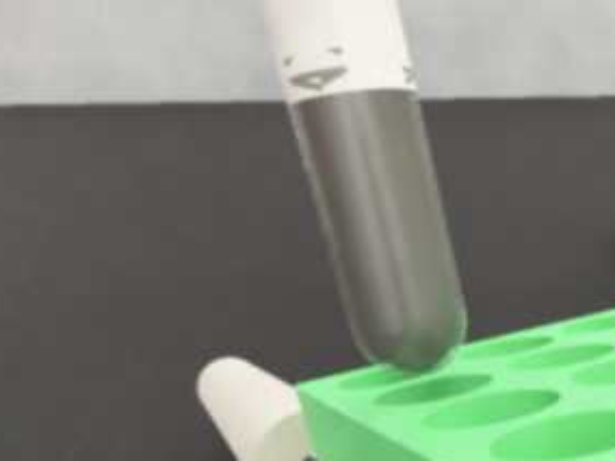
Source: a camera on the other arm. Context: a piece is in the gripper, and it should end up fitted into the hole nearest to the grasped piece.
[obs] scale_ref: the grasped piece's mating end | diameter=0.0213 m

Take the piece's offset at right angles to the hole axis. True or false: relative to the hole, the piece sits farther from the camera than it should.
False
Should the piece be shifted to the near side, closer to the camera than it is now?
No
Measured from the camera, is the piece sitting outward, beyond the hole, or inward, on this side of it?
Inward
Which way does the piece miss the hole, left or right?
left
